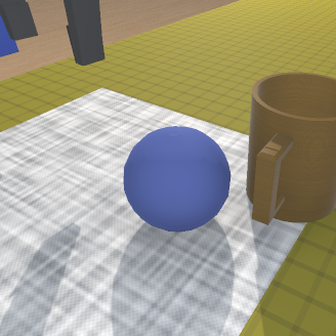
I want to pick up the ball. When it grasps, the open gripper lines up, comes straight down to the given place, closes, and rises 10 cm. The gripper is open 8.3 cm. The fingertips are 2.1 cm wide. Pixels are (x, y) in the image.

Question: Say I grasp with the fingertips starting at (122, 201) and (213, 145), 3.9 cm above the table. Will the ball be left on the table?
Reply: No.
